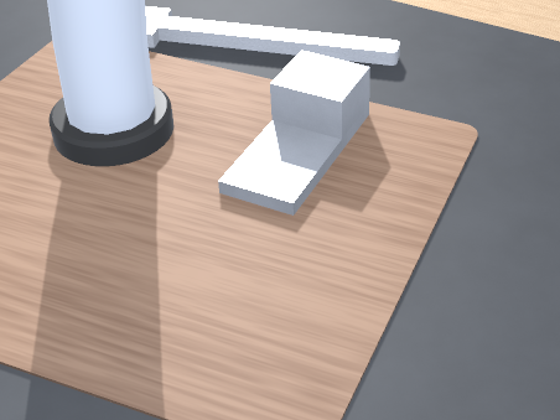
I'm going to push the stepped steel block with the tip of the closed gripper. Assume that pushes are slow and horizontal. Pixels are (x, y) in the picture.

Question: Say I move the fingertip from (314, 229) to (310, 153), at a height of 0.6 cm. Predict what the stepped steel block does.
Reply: It slides, and turns clockwise by about 25° (seen from above).
